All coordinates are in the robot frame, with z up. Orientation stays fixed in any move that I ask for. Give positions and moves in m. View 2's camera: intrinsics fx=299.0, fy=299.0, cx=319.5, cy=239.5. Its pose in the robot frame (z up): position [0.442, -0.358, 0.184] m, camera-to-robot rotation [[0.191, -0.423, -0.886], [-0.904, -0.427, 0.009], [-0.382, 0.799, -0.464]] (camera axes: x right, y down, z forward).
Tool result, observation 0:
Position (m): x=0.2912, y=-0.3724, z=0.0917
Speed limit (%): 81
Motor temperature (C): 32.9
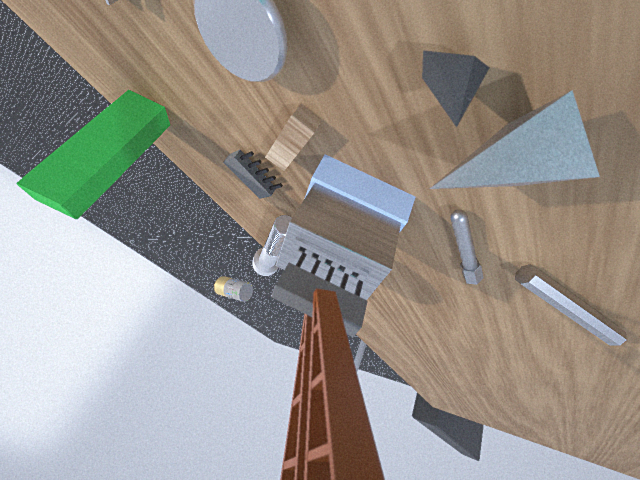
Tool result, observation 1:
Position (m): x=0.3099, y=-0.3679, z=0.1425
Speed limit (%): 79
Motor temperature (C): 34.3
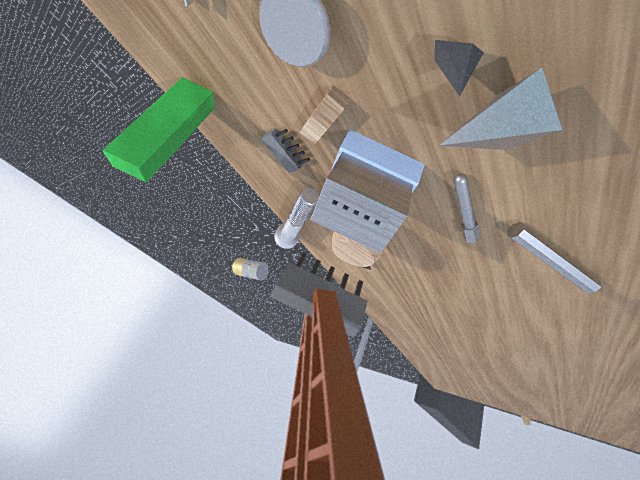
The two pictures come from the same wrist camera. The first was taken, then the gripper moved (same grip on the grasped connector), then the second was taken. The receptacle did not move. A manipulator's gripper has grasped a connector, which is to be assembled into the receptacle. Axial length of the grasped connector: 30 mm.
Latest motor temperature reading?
34.3 C
